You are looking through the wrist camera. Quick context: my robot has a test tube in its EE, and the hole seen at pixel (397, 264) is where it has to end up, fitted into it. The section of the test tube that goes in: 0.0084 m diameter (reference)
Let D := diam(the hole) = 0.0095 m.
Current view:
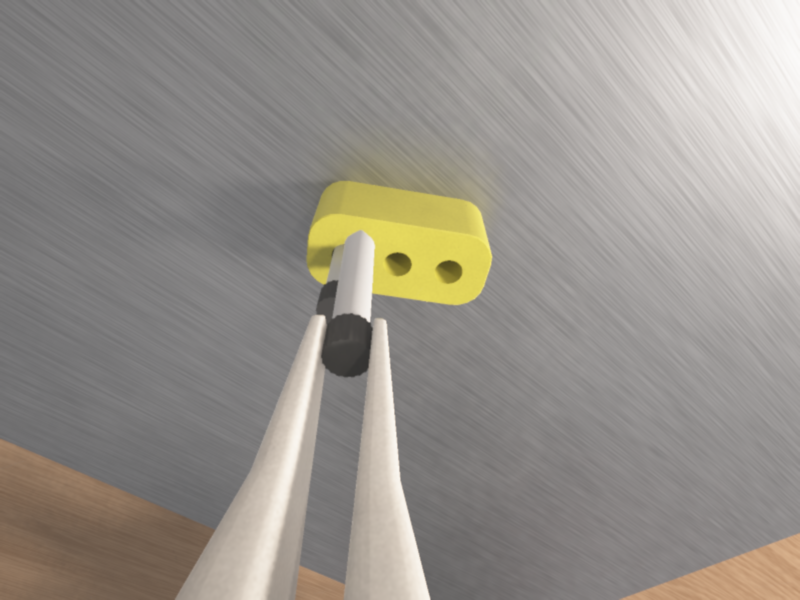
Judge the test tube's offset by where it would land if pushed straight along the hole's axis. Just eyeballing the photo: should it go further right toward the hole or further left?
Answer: It should go further right.
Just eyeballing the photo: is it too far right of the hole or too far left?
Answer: It's too far left.
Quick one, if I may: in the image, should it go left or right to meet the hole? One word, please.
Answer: right
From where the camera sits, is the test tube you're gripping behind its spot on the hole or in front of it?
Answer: In front
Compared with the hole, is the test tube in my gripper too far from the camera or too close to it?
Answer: It's too close to the camera.
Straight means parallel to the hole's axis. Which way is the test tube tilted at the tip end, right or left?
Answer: Left
